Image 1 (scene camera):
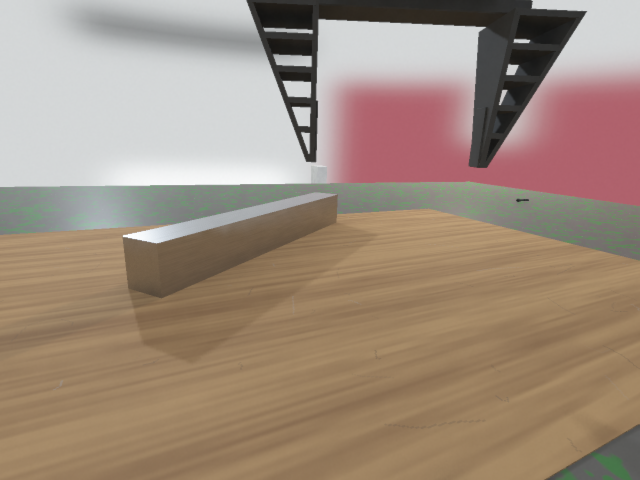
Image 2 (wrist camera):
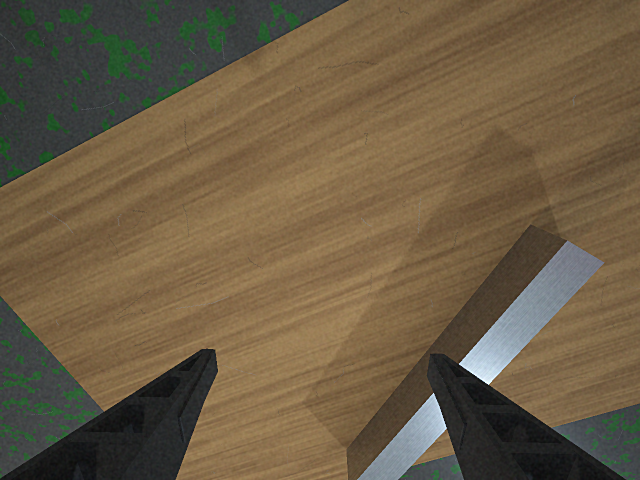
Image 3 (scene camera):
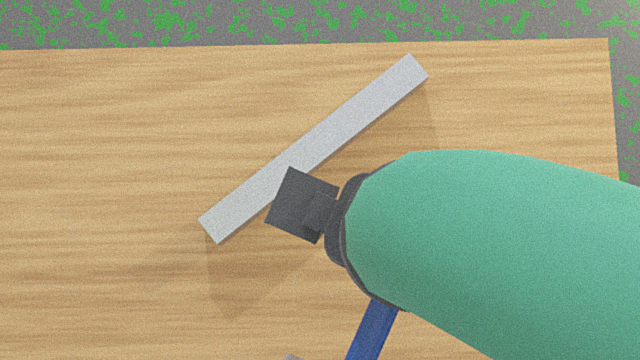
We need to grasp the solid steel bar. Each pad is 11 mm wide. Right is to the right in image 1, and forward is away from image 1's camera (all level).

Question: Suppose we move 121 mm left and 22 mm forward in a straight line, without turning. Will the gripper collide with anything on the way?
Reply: No
